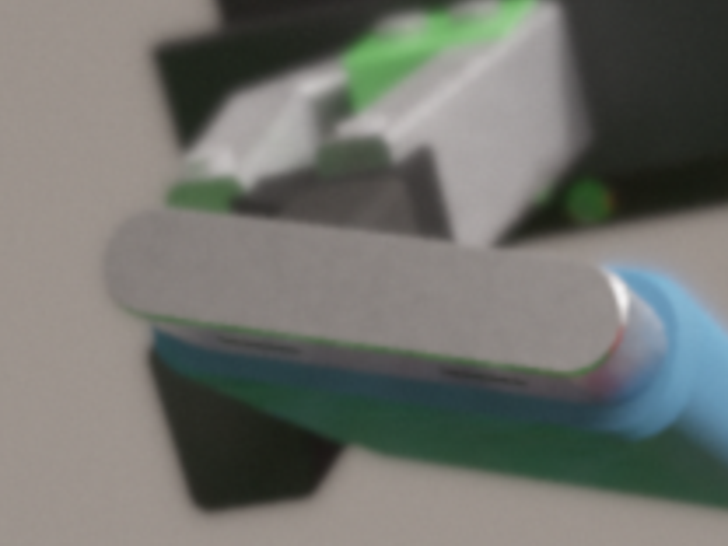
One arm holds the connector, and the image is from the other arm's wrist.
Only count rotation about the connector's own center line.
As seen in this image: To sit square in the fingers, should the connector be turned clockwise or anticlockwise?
anticlockwise
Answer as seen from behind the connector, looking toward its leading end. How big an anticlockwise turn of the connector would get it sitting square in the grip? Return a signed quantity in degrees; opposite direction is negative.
-16
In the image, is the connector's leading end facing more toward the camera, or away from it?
toward
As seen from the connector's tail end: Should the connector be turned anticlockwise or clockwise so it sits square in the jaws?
clockwise
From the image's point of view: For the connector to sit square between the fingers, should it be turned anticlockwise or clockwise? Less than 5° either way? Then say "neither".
anticlockwise
